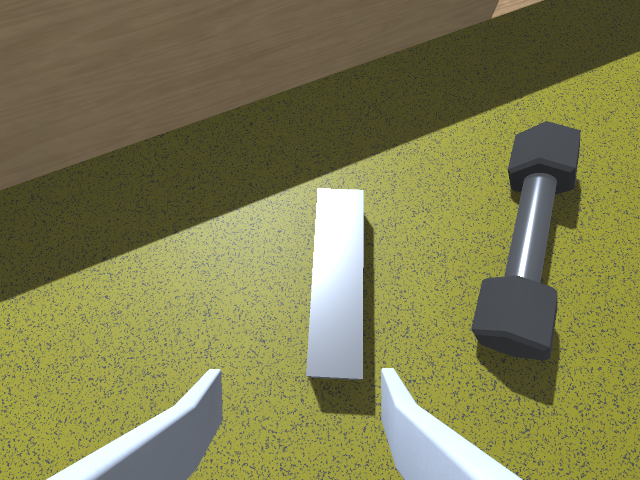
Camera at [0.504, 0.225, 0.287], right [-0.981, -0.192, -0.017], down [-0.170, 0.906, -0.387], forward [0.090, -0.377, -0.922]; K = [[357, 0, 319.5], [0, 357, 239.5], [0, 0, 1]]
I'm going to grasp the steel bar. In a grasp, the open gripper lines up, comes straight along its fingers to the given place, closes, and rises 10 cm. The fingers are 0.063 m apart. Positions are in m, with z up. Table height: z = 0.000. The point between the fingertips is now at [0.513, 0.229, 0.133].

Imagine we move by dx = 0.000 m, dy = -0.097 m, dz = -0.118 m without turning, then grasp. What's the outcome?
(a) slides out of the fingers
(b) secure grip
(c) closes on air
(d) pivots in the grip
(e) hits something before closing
b
